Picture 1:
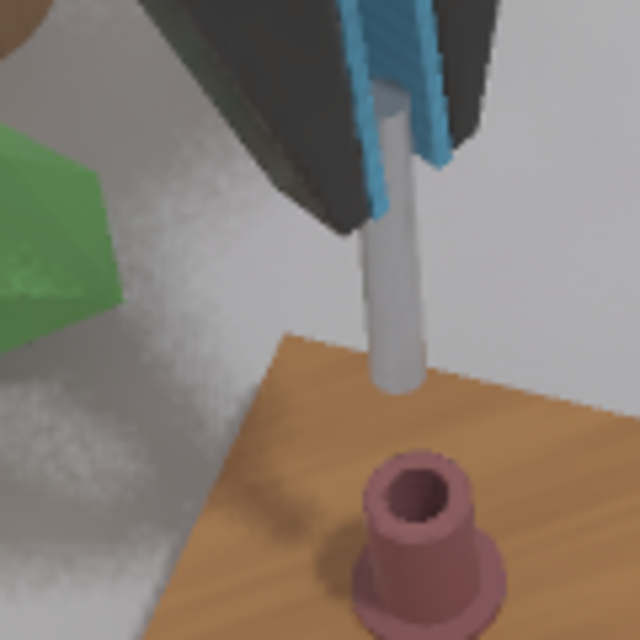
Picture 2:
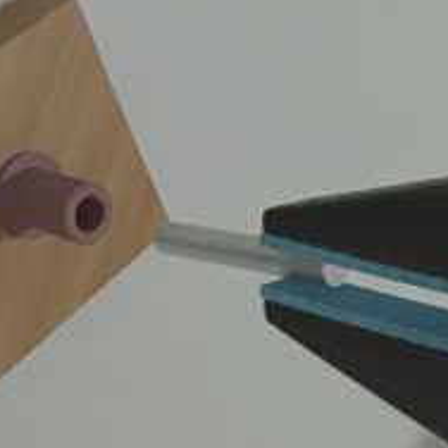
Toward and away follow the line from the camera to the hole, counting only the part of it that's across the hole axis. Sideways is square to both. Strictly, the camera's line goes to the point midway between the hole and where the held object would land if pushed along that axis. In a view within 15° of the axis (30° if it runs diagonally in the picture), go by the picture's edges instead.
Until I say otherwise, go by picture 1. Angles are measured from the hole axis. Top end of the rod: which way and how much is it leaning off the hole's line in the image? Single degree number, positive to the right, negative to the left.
2°

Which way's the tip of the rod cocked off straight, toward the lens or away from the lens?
Toward

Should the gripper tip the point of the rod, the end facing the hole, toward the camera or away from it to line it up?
Away from it

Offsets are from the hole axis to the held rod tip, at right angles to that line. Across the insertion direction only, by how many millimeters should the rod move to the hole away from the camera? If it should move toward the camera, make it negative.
-1 mm

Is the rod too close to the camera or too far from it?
Too far
